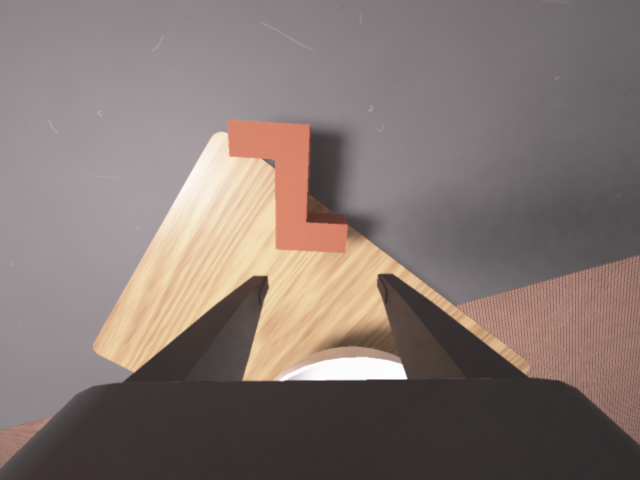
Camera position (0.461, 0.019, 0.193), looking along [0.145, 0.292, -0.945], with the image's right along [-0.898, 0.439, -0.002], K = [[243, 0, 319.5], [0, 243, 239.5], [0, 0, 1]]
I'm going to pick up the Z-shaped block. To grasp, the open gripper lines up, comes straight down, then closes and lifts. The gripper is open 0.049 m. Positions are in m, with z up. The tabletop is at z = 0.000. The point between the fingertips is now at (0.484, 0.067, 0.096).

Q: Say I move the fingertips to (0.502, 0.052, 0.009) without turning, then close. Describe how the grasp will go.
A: A finger hits the Z-shaped block on the way in.
